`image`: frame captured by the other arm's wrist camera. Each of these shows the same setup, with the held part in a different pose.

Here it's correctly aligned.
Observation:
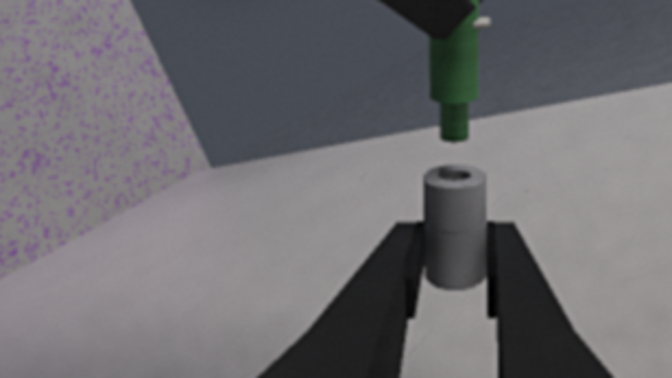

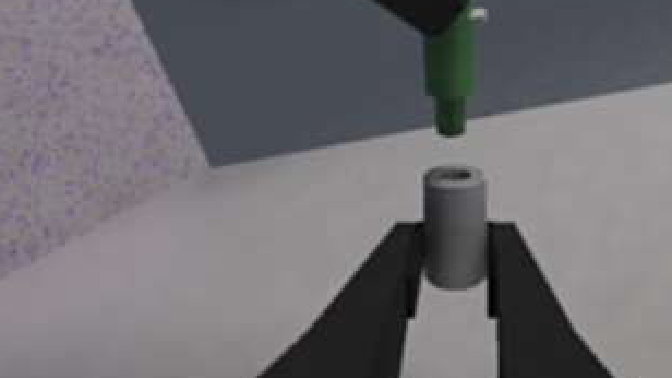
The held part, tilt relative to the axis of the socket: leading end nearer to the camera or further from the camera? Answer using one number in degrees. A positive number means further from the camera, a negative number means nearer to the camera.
5
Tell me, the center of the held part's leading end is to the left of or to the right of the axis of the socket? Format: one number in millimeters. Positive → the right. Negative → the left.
-0.7

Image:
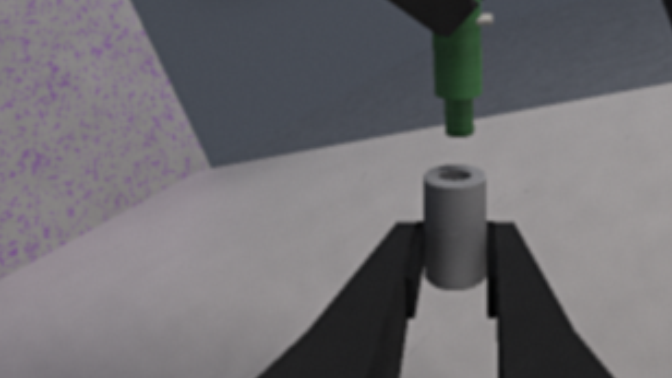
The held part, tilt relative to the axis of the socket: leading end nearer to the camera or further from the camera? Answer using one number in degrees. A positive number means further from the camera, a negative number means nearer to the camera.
2
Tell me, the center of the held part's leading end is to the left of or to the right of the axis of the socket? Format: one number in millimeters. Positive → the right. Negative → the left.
1.1

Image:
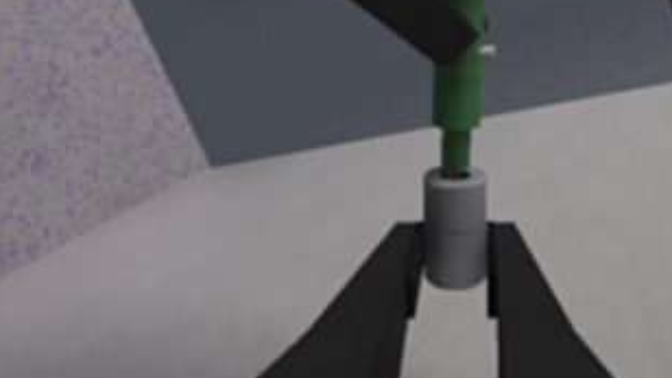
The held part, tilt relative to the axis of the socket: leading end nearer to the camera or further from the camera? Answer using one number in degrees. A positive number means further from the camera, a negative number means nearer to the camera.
-2
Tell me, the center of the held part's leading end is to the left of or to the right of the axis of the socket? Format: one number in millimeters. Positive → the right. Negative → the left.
0.2

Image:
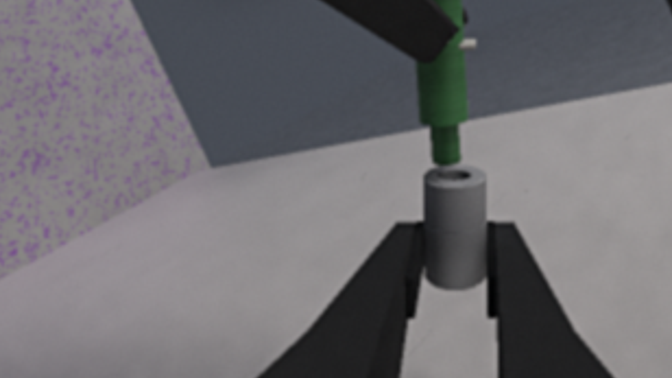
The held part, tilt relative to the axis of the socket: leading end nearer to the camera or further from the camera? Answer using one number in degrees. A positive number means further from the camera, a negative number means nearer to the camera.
-2
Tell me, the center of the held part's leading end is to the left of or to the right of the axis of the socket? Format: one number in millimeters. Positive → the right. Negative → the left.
-1.7

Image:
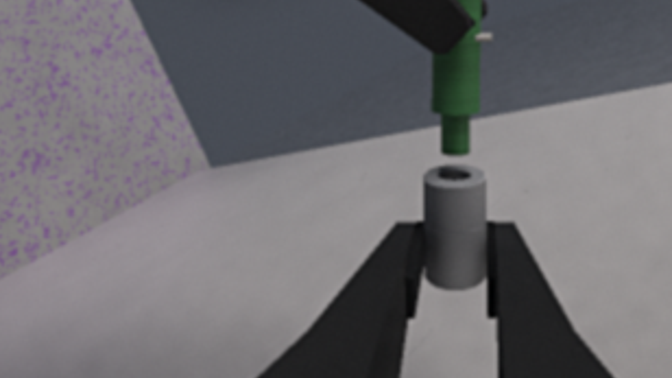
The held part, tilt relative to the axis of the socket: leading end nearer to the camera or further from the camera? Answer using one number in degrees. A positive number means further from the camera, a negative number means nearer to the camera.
-7
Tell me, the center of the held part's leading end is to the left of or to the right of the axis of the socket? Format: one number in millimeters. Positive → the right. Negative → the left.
0.2

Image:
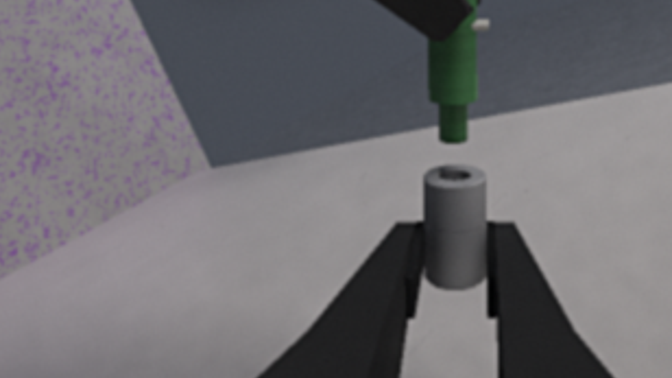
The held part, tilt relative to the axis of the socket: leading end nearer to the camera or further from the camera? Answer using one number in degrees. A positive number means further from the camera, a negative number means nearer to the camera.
0
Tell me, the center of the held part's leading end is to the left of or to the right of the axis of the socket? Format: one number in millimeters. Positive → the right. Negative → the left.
-0.2

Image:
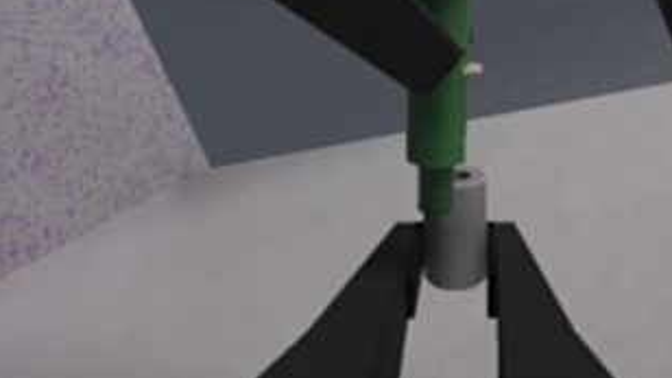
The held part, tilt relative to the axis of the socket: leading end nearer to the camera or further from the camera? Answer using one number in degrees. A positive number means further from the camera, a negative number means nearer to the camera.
-3
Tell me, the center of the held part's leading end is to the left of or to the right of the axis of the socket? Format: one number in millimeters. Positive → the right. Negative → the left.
-3.9
